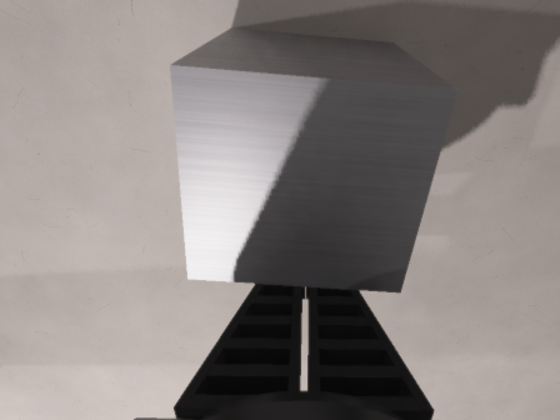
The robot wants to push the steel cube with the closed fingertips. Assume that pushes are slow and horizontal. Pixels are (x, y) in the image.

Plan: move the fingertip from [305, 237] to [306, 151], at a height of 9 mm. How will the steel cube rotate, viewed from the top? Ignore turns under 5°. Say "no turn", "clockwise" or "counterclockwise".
no turn
